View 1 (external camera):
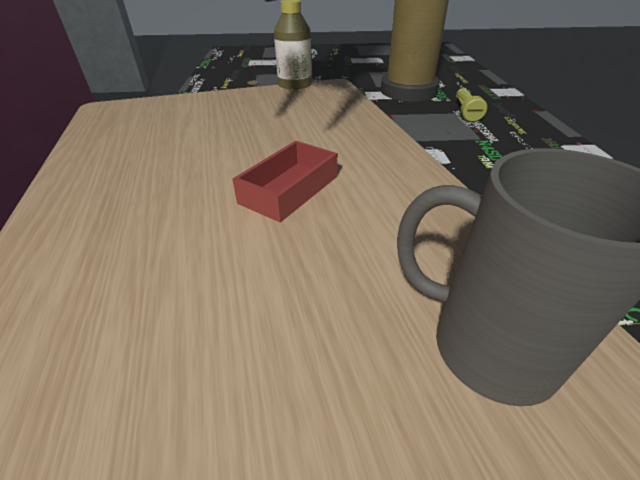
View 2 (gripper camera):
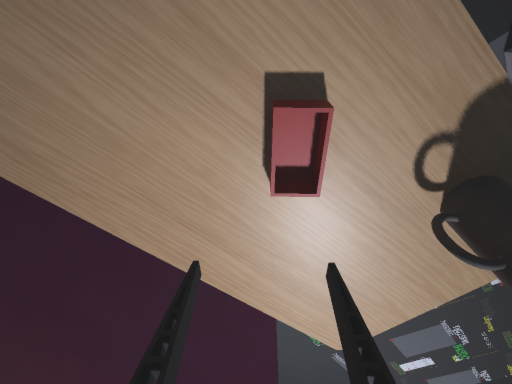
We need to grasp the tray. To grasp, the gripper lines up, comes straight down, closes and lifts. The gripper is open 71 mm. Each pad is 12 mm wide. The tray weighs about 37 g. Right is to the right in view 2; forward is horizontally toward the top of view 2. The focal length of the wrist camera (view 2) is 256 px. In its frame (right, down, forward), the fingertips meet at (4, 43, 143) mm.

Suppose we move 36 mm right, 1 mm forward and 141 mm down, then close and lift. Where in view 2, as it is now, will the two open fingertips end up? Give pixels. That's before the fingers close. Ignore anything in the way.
(264, 158) and (334, 158)

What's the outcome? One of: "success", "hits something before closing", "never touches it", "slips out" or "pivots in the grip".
success

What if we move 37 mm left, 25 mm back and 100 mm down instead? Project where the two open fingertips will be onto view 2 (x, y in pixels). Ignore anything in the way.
(186, 201) and (261, 201)

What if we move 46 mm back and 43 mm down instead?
(218, 264) and (307, 265)

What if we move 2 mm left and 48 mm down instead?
(211, 215) and (310, 216)

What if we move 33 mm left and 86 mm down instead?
(183, 186) and (266, 187)

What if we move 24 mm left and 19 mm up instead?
(144, 296) and (286, 299)

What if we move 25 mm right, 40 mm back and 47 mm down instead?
(248, 256) and (338, 257)

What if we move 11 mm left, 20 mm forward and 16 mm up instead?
(164, 265) and (317, 267)

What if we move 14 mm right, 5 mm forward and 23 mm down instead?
(229, 232) and (343, 234)
